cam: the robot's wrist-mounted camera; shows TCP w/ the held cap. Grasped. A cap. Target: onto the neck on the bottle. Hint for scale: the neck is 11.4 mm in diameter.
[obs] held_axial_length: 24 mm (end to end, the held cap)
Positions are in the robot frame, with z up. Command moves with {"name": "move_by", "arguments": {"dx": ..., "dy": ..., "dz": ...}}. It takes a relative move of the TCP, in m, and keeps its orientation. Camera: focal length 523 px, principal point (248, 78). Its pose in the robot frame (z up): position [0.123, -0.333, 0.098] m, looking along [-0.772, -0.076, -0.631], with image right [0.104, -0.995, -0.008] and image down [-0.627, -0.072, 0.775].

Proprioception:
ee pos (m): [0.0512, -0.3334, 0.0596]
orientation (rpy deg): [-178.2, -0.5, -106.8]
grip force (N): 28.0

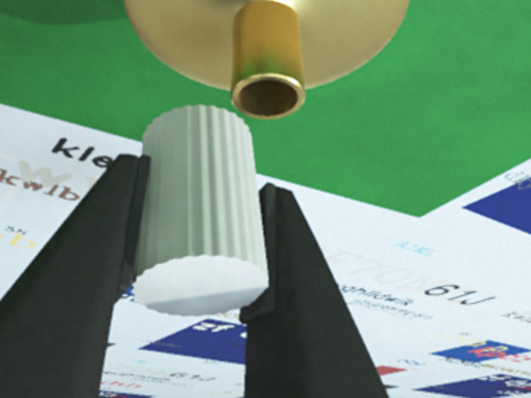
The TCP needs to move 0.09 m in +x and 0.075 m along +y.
{"name": "move_by", "arguments": {"dx": 0.0900, "dy": 0.0750, "dz": 0.0000}}

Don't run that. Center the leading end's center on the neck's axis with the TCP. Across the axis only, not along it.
{"name": "move_by", "arguments": {"dx": 0.0090, "dy": -0.0103, "dz": 0.0000}}
